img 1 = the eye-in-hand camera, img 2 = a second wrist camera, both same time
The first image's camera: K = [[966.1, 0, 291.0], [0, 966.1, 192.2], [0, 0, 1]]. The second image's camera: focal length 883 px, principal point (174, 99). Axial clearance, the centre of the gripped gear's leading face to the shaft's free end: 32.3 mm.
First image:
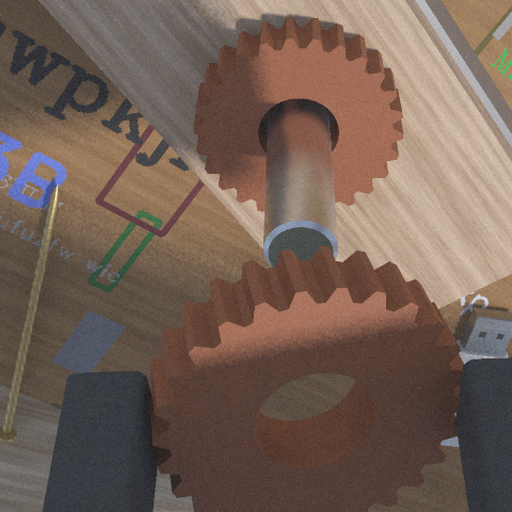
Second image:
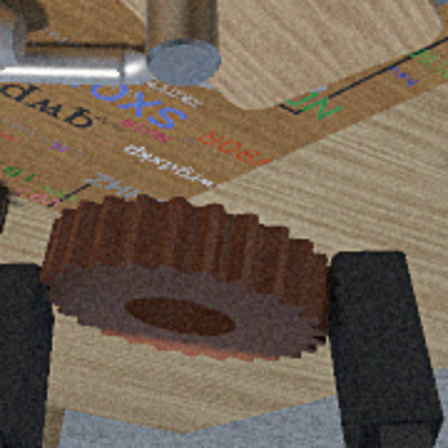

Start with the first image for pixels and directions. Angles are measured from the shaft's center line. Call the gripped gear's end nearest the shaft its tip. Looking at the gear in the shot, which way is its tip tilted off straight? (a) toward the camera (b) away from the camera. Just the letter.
b
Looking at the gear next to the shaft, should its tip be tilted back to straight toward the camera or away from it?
Its tip should be tilted back toward the camera.
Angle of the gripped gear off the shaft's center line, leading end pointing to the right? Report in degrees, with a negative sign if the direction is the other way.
-11.2
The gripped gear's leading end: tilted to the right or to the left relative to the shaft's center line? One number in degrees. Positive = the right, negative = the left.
-11.2
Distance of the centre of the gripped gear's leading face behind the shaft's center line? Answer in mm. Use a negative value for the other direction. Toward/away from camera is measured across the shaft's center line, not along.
-4.6
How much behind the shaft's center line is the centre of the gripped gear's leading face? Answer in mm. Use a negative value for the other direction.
-4.6
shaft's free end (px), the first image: (300, 253)
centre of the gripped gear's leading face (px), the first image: (300, 375)
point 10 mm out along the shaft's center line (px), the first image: (301, 293)
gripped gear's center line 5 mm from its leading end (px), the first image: (308, 400)
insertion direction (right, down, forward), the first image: [0.00, -0.58, 0.81]
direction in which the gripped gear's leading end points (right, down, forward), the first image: [-0.20, -0.48, 0.85]
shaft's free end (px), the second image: (183, 66)
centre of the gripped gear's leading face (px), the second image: (190, 256)
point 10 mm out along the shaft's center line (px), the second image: (185, 115)
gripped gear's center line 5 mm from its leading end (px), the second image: (185, 288)
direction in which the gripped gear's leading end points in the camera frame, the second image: [0.18, -0.85, 0.50]
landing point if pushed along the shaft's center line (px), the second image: (185, 83)
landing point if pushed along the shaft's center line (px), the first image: (298, 231)
